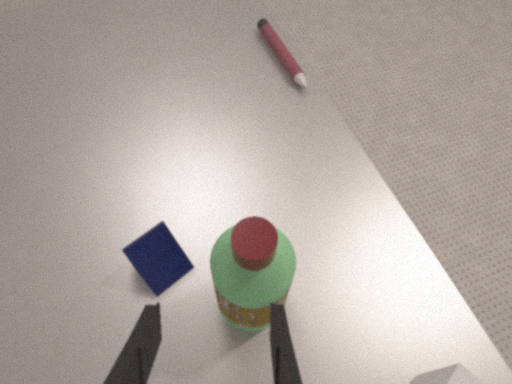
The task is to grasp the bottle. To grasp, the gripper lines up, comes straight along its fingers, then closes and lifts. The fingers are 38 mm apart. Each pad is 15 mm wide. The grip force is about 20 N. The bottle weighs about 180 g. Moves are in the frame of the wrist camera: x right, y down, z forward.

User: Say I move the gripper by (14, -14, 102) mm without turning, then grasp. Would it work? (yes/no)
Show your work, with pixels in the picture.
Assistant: Open fingertips: (224, 242) and (286, 242)
Their height above the table: 110 mm
Way in: clear.
The fingers overlap it by 20 mm from their tips.
Width at the pads: 27 mm
Once gripped, the pads press on it head-on.
Weight: about 180 g
Center of mass: (252, 276)
The pads can hold that.
Answer: yes
